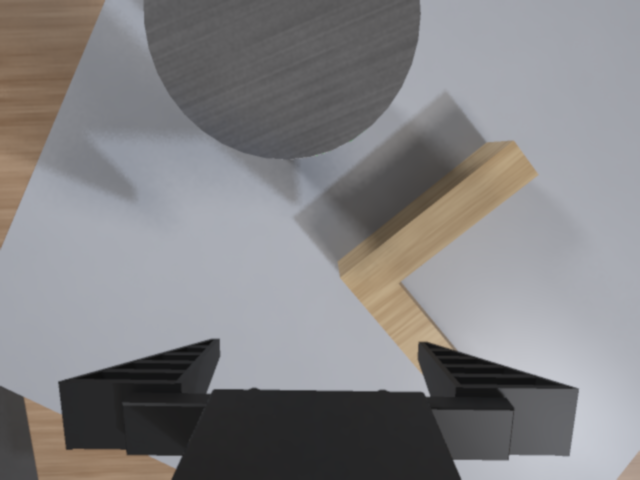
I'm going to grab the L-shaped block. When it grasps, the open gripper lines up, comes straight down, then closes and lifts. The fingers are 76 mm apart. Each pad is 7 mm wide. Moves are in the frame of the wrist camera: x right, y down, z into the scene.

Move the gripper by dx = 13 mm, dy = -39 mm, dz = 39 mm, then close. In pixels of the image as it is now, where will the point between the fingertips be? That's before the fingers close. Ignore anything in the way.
(345, 245)

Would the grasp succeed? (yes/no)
no
